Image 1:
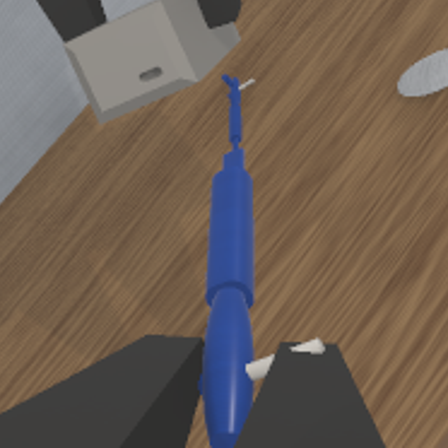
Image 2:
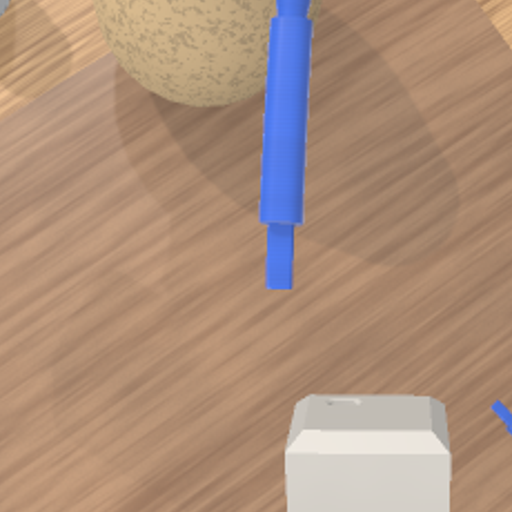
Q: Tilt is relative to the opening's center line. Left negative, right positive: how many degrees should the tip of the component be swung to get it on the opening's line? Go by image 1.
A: 6.7°
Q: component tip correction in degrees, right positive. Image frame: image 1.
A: 6.7
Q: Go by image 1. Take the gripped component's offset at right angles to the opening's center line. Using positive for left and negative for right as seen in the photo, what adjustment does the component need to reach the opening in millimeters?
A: +15.6 mm
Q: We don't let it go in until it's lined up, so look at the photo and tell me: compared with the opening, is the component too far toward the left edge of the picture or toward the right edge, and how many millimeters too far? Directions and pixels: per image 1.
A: Toward the right edge, 15.6 mm
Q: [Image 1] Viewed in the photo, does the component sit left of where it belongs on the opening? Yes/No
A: No
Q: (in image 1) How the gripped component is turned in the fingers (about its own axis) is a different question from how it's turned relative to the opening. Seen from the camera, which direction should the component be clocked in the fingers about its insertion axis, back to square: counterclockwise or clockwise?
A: clockwise
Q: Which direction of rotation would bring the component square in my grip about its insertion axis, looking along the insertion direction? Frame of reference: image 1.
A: Clockwise
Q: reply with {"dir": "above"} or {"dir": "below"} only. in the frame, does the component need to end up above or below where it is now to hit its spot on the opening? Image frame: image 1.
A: {"dir": "above"}
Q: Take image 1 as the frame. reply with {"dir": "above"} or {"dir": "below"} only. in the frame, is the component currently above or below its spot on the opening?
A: {"dir": "below"}
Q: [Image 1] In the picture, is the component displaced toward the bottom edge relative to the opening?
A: Yes
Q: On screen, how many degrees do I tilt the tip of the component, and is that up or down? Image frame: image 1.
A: 17.1°, down
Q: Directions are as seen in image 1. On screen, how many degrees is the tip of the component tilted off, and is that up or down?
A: 17.1°, up
